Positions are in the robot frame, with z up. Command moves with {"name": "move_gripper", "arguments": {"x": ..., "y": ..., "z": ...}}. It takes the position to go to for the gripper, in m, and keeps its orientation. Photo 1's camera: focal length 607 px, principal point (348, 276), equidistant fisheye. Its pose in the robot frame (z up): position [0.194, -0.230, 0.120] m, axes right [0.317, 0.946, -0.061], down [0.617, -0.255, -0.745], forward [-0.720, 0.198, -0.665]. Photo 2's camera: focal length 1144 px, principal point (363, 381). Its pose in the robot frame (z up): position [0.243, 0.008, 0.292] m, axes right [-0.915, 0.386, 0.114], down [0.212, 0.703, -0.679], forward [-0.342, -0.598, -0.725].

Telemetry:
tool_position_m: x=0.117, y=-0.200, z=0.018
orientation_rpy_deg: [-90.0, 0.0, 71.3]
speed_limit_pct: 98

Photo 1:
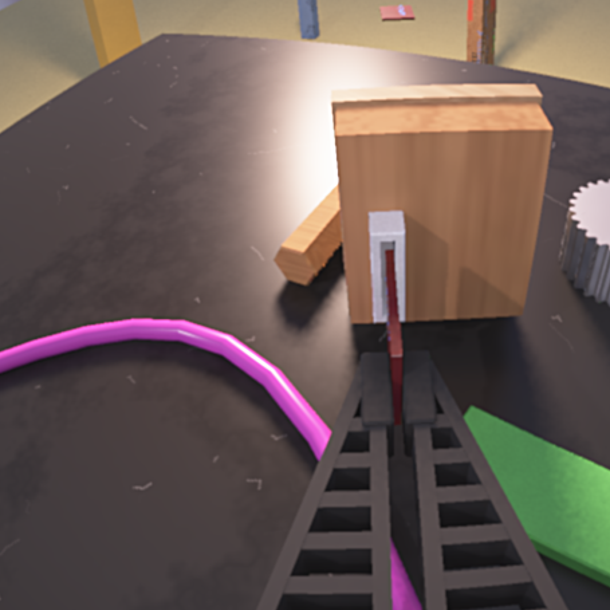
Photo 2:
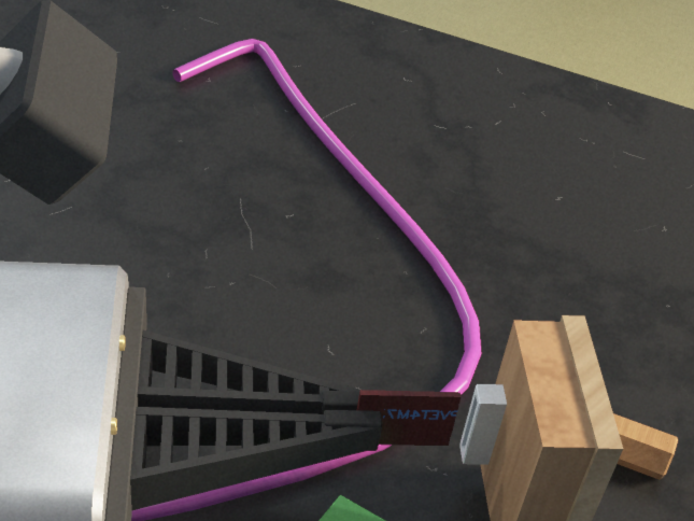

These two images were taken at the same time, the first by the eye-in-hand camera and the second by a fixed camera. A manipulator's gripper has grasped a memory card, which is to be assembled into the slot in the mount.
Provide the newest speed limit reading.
98%
